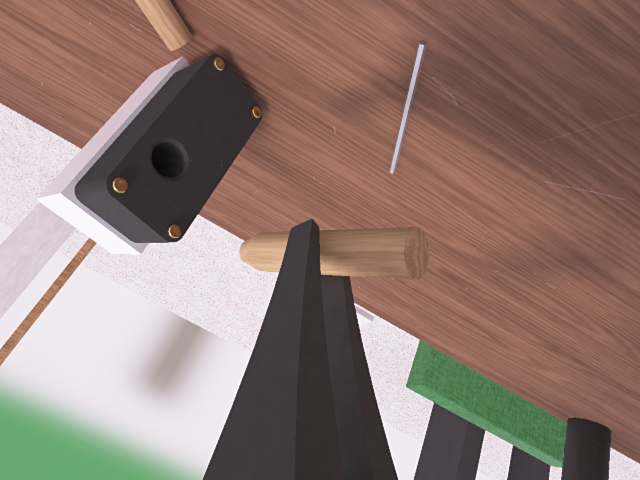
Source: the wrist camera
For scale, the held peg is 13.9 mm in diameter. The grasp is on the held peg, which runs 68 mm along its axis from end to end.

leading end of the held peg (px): (248, 251)
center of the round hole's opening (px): (170, 159)
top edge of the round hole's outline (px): (167, 141)
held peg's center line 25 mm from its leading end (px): (297, 252)
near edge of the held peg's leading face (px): (239, 254)
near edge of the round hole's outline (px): (153, 160)
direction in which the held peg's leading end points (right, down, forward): [-0.76, 0.01, 0.65]
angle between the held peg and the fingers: 63°
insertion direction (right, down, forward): [-0.76, 0.01, 0.65]
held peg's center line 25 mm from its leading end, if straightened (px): (297, 252)
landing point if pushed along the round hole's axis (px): (166, 250)

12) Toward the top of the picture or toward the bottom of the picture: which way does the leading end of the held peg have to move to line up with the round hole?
up

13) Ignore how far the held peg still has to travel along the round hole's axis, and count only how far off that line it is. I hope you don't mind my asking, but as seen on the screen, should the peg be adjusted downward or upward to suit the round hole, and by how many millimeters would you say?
Upward, 41 mm

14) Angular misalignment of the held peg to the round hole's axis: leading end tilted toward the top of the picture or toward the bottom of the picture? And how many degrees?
0°

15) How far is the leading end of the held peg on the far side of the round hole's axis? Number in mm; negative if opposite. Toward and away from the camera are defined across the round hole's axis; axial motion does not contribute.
-9
